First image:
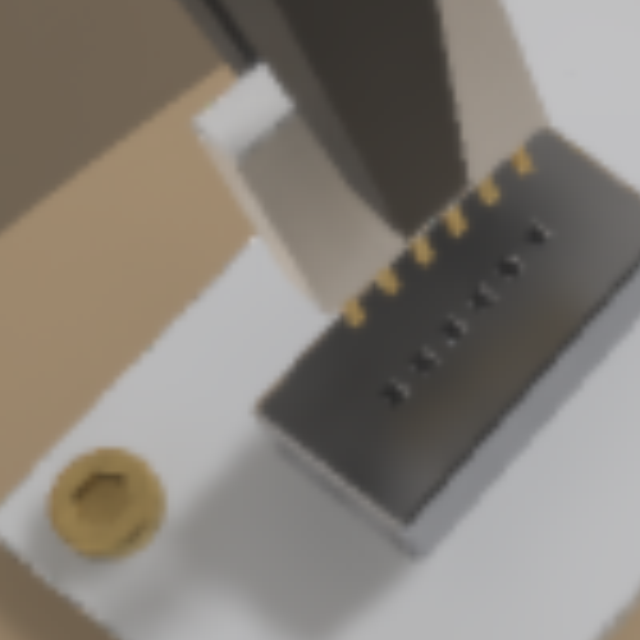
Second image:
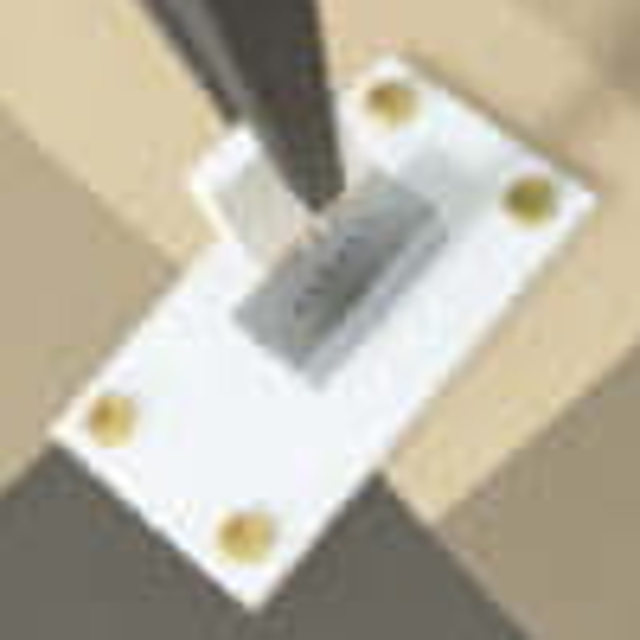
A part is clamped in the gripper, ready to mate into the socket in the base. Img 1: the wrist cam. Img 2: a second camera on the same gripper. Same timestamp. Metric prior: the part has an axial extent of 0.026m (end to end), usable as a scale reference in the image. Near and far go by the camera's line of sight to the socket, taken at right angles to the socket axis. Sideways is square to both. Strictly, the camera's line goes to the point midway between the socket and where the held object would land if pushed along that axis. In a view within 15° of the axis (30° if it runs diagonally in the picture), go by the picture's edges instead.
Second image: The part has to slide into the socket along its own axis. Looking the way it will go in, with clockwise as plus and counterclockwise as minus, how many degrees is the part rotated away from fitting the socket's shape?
+6°
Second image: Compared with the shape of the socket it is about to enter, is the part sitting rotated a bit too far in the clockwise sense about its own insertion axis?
Yes
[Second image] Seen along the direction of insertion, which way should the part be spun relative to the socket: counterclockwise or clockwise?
It should be spun counterclockwise.
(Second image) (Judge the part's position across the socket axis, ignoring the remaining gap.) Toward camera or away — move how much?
0.7 mm away from the camera.
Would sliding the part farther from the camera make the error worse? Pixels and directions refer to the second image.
No
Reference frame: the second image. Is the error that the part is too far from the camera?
No
